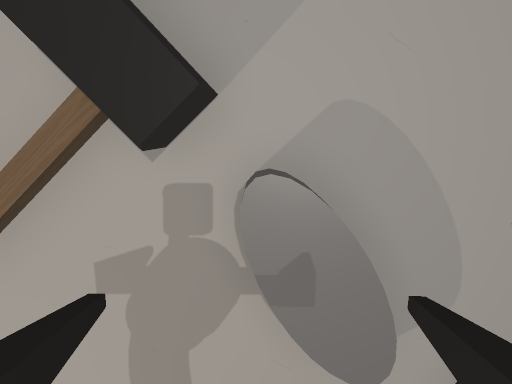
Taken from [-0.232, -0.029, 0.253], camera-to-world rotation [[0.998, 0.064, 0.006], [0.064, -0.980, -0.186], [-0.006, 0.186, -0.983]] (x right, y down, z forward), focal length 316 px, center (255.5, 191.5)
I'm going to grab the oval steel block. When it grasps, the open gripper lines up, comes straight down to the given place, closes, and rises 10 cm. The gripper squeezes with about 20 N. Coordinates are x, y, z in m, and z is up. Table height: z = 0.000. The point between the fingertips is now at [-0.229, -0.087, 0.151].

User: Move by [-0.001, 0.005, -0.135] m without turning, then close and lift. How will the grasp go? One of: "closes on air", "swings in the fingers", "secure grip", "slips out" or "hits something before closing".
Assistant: hits something before closing
